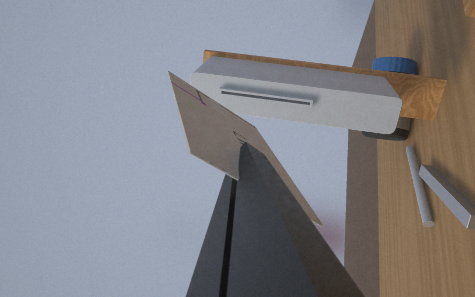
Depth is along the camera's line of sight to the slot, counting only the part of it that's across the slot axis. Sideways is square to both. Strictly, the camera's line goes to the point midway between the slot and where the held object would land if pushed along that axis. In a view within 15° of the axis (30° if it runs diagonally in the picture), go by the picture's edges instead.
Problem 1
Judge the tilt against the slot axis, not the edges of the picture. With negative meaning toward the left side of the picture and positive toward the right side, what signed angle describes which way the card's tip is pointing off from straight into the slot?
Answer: -21°
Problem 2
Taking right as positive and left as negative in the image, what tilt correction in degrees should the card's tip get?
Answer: 21°
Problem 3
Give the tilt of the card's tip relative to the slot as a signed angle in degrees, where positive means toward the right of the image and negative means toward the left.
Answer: -21°
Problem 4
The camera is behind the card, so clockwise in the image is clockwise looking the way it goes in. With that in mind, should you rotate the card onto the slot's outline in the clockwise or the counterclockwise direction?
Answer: Rotate it in the counterclockwise direction.
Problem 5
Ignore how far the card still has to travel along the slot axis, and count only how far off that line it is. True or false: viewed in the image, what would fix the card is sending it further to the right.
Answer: True
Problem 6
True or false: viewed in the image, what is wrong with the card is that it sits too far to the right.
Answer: False
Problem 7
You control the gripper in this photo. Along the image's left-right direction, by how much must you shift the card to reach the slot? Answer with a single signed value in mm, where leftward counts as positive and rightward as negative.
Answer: -25 mm
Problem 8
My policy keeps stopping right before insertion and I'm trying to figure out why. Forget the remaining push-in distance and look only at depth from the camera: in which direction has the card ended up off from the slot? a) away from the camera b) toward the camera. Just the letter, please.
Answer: b
